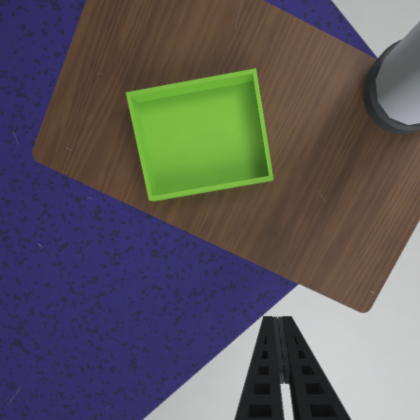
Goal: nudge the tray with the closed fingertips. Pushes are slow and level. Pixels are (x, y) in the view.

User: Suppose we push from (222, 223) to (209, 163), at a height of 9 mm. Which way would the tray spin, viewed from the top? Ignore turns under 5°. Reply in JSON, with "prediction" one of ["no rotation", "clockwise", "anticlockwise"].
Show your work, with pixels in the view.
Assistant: In the view, it goes mostly up.
The center of mass is at (203, 139).
The push's line passes through the center of mass.
Pushing up, through the center of mass, slides it with almost no turn.
Answer: {"prediction": "no rotation"}
